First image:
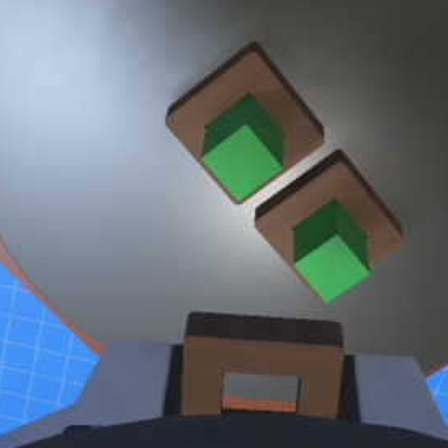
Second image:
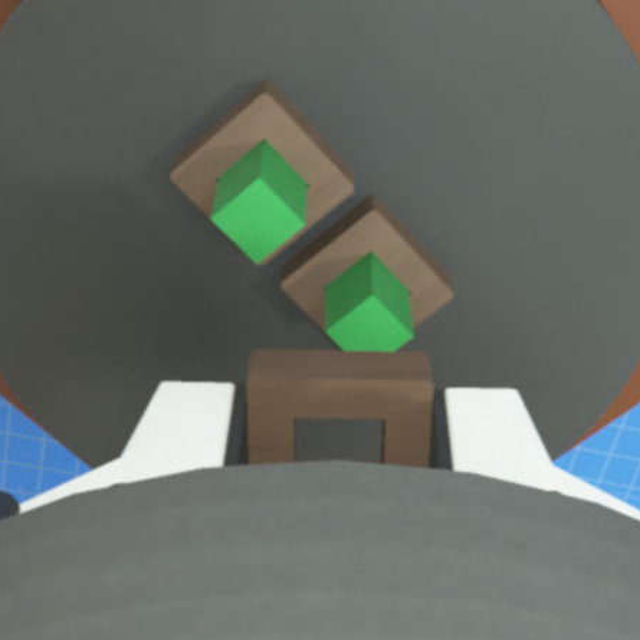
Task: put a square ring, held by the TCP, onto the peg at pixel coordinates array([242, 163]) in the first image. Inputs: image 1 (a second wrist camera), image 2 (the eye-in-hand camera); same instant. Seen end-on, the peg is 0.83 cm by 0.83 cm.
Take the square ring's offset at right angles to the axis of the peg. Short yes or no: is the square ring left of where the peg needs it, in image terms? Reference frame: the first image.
No
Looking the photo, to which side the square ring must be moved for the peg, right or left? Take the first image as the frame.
Left
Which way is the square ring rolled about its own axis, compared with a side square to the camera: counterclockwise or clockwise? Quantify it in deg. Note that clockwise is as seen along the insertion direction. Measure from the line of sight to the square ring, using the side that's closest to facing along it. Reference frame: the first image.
1.5° clockwise
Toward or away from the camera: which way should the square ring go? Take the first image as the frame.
Toward the camera
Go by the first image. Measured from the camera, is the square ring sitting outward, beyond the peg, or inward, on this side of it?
Outward
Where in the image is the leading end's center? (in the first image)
[260, 379]
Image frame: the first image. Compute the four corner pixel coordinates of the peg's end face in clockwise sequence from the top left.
[200, 158], [246, 124], [283, 168], [238, 201]
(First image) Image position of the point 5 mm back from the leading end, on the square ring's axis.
[259, 403]
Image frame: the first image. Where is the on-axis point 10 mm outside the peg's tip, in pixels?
[239, 192]
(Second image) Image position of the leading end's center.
[339, 424]
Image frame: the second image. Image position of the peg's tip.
[369, 334]
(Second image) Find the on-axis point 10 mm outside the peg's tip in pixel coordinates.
[371, 372]
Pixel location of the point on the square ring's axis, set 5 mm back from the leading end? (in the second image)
[339, 452]
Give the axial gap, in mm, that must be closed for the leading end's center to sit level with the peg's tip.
38.6 mm
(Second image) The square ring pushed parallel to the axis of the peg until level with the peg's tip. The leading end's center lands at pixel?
[338, 258]
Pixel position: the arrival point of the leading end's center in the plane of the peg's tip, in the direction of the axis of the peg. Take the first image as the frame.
[267, 235]
